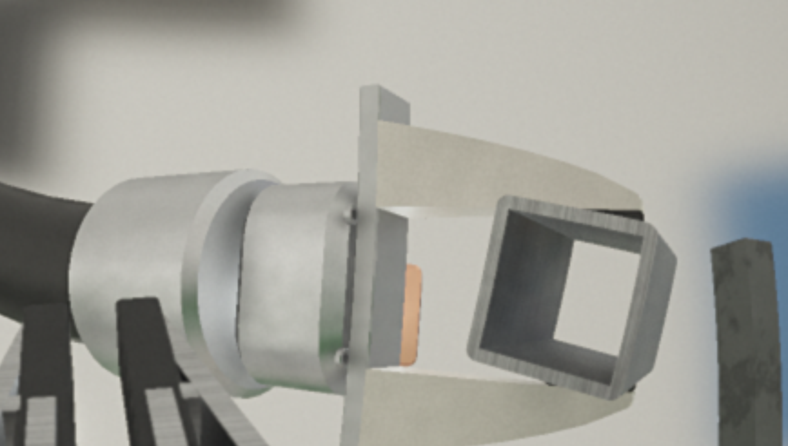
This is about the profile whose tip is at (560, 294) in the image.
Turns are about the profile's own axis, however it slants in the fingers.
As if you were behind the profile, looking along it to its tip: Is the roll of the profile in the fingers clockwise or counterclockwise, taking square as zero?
counterclockwise
